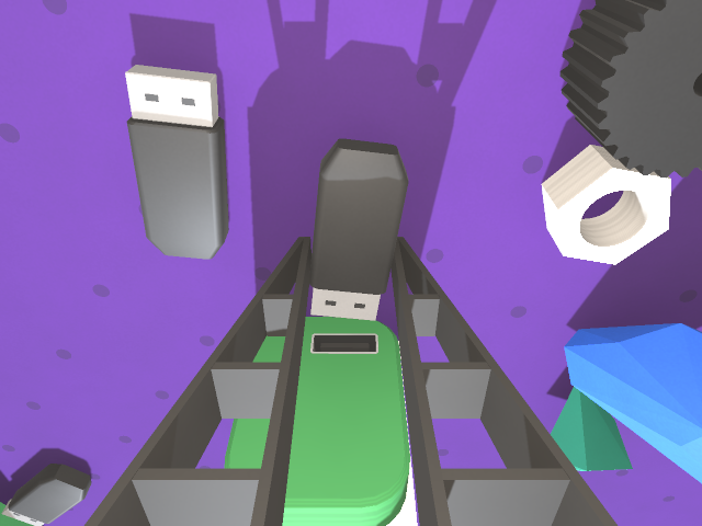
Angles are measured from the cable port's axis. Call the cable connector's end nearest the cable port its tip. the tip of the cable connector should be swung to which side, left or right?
right
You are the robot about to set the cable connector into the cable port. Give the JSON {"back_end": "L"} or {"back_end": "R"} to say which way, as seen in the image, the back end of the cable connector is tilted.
{"back_end": "R"}
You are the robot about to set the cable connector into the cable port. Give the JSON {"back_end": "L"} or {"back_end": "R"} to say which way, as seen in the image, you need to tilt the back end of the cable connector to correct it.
{"back_end": "L"}
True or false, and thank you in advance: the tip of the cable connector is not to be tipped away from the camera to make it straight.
False
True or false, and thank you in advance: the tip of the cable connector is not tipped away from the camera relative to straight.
True
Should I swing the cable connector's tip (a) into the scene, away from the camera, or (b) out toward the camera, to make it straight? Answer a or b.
a
